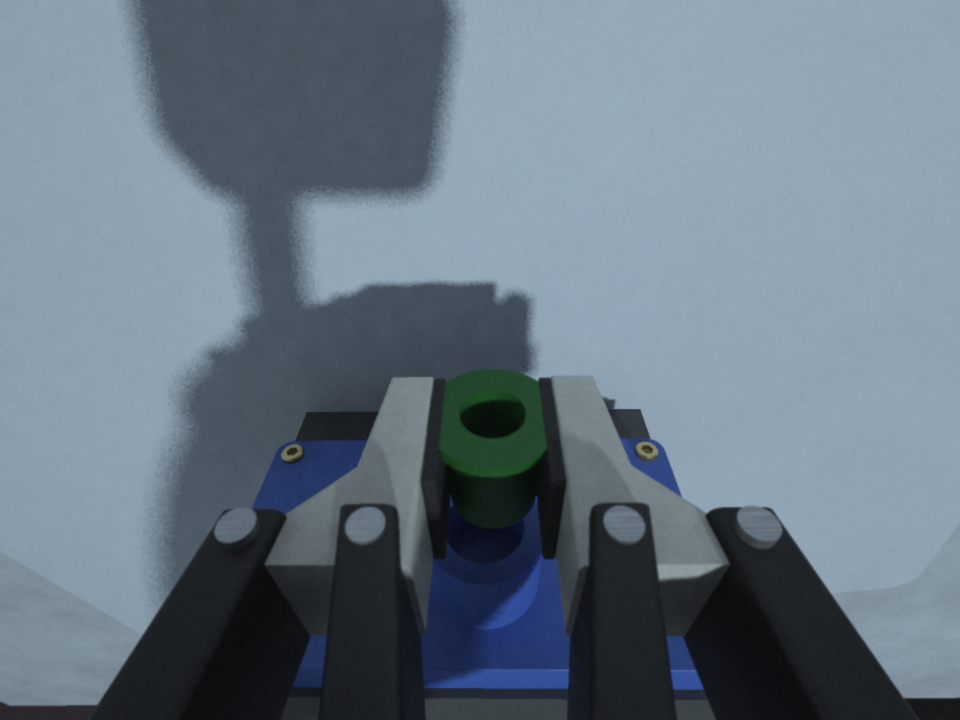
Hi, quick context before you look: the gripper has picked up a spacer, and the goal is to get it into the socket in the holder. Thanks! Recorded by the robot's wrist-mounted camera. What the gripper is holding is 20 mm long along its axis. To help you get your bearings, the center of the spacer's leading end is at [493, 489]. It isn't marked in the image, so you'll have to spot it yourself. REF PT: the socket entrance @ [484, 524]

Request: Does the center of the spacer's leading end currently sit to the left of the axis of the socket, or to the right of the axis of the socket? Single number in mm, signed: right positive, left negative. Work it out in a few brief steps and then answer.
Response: Leading end at [493, 489], socket at [484, 524]
Gap along the axis ≈ 11.4 mm
Pushed straight in, it lands at [493, 524]
Its miss has a component of 9.4 px right
Scale that way ≈ 5.15 px/mm
Offset = 9.4 / 5.15 = 1.8 mm
Answer: 1.8
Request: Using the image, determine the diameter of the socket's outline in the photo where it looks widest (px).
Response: 80
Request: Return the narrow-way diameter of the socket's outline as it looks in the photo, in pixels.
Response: 72
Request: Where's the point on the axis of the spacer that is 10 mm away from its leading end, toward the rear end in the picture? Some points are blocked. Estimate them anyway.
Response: [493, 453]
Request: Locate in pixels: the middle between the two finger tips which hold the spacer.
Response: [492, 418]
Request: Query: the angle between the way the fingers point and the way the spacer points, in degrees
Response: 90
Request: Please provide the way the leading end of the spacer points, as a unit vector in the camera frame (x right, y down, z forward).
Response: [0.03, 0.77, 0.64]
